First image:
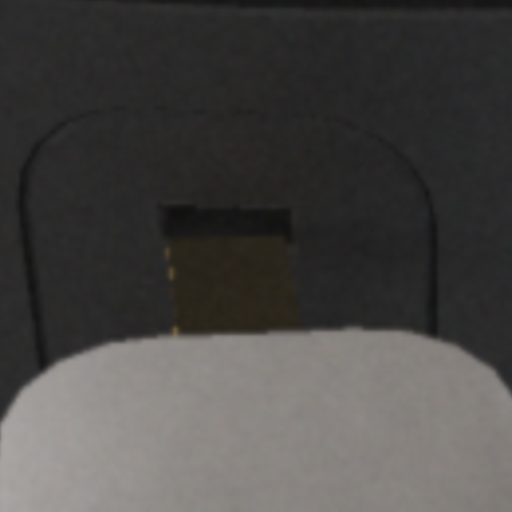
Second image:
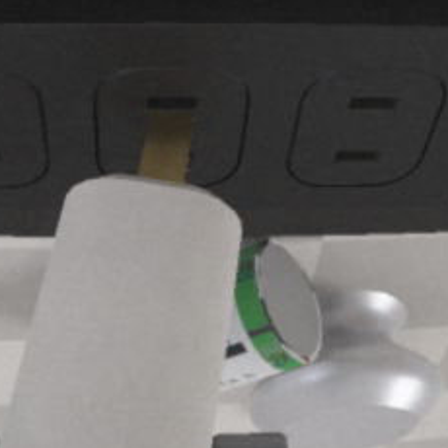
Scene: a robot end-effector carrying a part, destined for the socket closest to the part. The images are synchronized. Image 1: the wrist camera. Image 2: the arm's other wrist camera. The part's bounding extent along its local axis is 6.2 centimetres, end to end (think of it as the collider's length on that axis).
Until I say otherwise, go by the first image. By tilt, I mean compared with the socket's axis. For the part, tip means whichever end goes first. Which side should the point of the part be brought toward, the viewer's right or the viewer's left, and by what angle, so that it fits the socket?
The viewer's right, 10°
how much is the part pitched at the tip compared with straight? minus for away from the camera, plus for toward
-2°
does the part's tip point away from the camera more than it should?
yes
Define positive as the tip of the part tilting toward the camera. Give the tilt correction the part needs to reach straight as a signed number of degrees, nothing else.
2
